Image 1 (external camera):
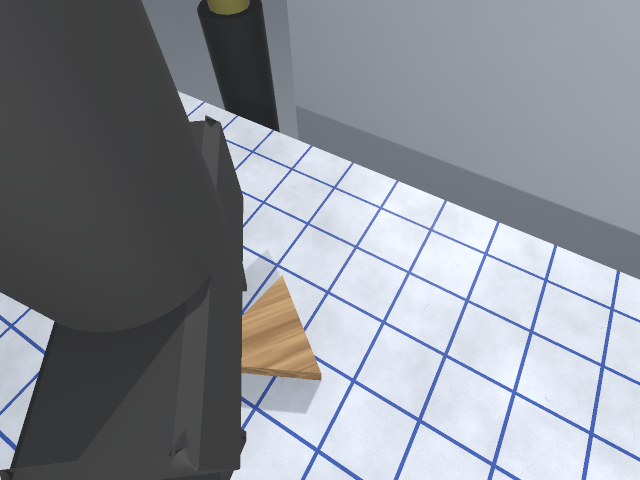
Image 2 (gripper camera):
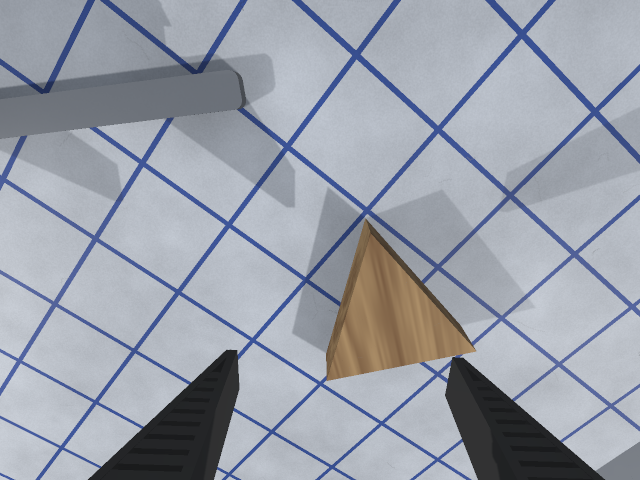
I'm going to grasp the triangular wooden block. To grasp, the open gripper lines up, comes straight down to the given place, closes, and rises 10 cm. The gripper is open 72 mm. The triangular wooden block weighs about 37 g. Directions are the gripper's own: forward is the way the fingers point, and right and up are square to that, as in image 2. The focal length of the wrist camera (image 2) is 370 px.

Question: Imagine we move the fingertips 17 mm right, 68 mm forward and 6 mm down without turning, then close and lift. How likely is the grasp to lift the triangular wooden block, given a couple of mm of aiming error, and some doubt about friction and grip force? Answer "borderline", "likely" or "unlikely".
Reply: unlikely

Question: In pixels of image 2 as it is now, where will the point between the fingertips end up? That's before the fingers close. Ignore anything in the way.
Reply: (369, 294)

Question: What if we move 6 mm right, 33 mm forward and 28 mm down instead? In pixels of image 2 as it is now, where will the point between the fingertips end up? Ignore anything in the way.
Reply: (349, 373)

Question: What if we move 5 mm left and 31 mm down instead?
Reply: (325, 439)
